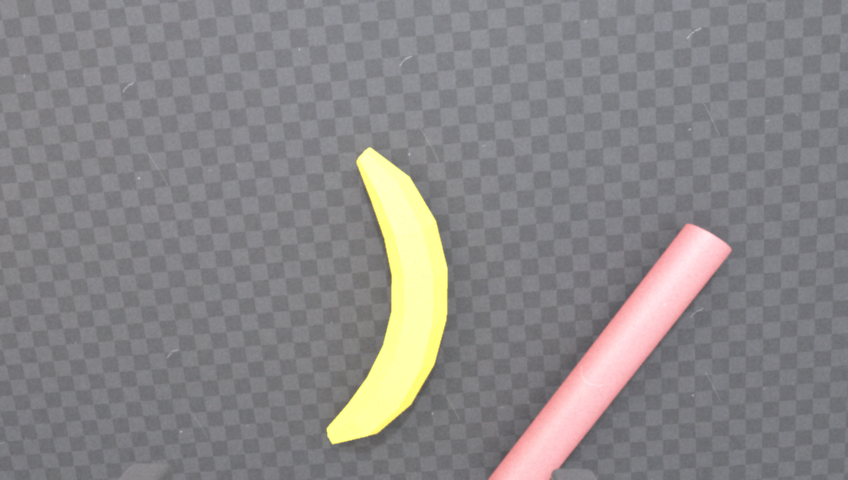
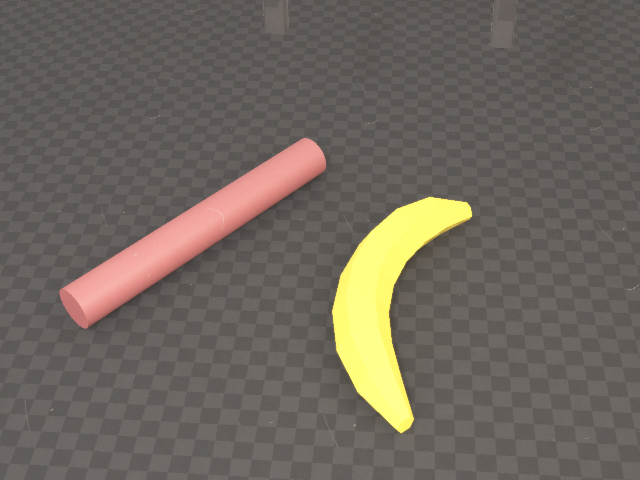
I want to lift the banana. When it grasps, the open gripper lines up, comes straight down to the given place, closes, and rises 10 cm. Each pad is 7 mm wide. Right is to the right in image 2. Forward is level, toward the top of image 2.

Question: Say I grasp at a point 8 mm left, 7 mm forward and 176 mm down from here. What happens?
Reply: It's held firmly, and lifts cleanly.
